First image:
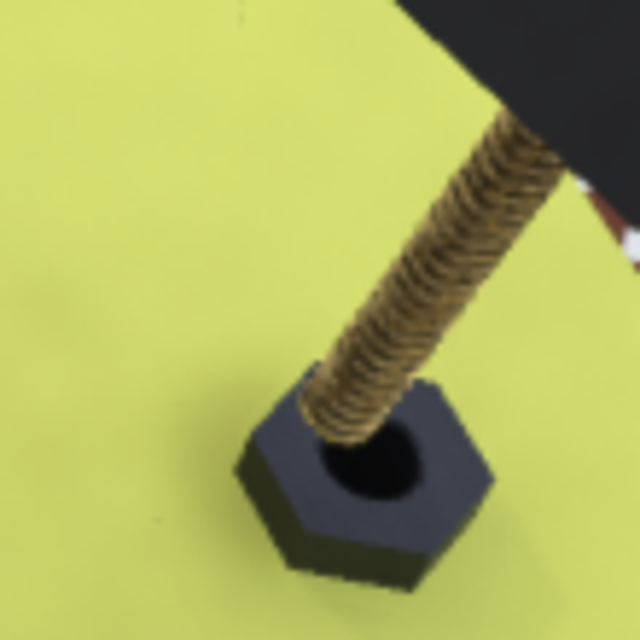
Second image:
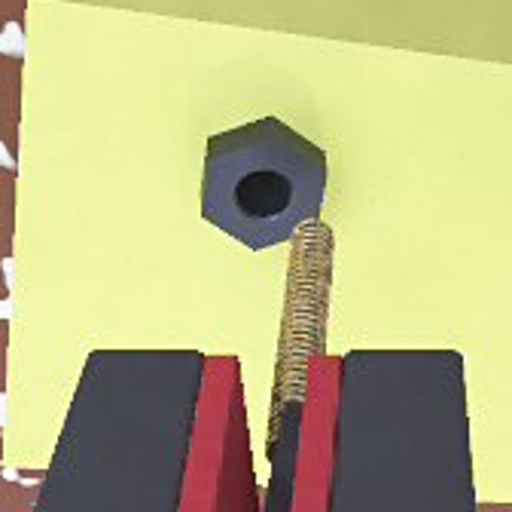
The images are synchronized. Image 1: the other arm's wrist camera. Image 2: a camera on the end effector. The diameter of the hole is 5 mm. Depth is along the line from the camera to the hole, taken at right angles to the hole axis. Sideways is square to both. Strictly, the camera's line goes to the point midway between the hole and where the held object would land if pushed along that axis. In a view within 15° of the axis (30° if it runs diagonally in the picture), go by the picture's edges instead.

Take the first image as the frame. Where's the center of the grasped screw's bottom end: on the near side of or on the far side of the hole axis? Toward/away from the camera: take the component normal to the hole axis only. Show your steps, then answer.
The first image: tip at (336,412), hole at (373,455)
The second image: tip at (313,236), hole at (264,195)
Let g be the gap along the axis, d the offset away from the first image's camera, and s the offset to the right in the first image
s ≈ -2.5 mm
In the first image it looks 1.1 mm out along the axis: 0.61 g + 0.79 d + 0.01 s = 1.1
In the second image it looks 4.0 mm across the axis (right is positive): -0.87 d - 0.5 s = 4.0
Solving: g = 5.9 mm, d = -3.2 mm
So: near side
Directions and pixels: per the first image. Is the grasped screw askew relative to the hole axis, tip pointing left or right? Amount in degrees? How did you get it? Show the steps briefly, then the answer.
Tip at (336,412)
20 mm back along its center line: (522,157)
If it were straight, that would be at (457,152)
The difference has a component of 59.9 px right
At about 24.09 px/mm, that's 59.9 / 24.09 = 2.5 mm
Its rear end leans asin(2.5 / 20) = 7° that way, so its tip points left
So: 7° left
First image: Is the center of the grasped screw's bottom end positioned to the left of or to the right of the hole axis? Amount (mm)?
2.5 mm left
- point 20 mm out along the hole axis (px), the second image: (276,333)
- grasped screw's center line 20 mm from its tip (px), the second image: (299,368)
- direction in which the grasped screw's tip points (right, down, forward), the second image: [-0.02, -0.65, 0.76]
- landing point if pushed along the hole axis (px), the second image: (308,197)
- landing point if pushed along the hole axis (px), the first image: (304,480)
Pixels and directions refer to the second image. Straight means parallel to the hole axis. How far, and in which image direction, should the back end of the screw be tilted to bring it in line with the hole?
7° to the right
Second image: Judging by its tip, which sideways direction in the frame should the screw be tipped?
Left
